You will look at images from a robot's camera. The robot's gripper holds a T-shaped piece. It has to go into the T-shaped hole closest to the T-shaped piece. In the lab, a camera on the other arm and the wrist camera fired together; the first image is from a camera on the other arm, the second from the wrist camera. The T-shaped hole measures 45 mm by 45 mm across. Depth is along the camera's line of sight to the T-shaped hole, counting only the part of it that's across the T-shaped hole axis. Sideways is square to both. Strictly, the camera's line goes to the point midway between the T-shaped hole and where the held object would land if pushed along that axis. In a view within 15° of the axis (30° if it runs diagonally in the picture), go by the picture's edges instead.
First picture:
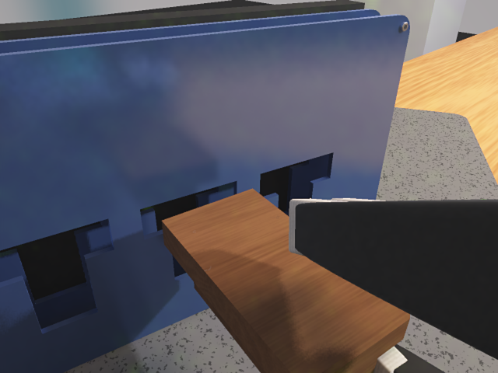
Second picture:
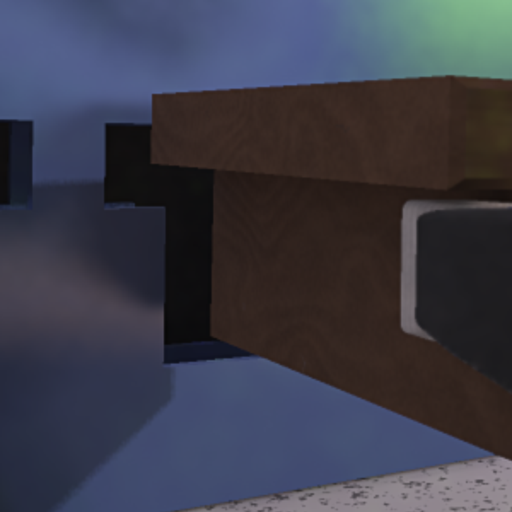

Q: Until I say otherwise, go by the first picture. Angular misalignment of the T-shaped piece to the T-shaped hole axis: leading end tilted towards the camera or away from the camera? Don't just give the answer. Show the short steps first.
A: If it were straight, the T-shaped piece would be seen about 45° from end-on
It's seen about 48° from end-on
Its tail end leans 48 - 45 = 3° away from the camera, so its leading end points towards the camera
=> towards
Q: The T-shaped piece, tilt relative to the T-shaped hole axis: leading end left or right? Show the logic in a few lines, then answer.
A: Leading end at [209, 242]
50 mm back along its center line: [284, 322]
If it were straight, that would be at [278, 324]
The difference has a component of 6.3 px right
At about 3.03 px/mm, that's 6.3 / 3.03 = 2.1 mm
Its tail end leans asin(2.1 / 50) = 2° that way, so its leading end points left
=> left
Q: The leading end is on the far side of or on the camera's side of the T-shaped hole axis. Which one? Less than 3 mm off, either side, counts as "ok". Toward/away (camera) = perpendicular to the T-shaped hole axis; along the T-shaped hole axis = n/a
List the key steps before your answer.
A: The first picture: leading end at [209, 242], T-shaped hole at [194, 236]
The second picture: leading end at [256, 215], T-shaped hole at [221, 244]
Let g be the gap along the axis, d the offset away from the first picture's camera, and s the offset to the right in the first picture
s ≈ 3.5 mm
In the first picture it looks 6.2 mm out along the axis: 0.68 g + 0.73 d - 0.01 s = 6.2
In the second picture it looks -6.4 mm across the axis (down is positive): 0.75 d - 0.66 s = -6.4
Solving: g = 15.0 mm, d = -5.5 mm
=> camera's side
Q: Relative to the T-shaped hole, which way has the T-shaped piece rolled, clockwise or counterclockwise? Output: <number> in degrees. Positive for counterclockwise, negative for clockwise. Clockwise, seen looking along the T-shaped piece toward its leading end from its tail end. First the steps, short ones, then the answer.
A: Across its leading end, its midline runs from [167, 259] to [247, 227]
Matched to the T-shaped hole, that would run from [167, 259] to [247, 227]
So it's rolled about 0°
=> 0
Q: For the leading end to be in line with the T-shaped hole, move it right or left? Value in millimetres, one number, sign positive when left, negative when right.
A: 3.5
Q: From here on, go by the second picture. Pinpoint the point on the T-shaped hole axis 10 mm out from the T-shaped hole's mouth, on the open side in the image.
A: [242, 249]
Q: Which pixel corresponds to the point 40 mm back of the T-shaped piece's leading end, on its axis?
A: [386, 236]
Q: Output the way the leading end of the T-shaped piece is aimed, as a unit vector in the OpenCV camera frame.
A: [-0.55, -0.03, 0.83]
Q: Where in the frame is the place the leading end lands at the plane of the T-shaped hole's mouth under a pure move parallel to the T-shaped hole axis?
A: [224, 210]
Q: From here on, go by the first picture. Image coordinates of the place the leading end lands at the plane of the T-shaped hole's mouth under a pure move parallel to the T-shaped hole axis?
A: [194, 224]
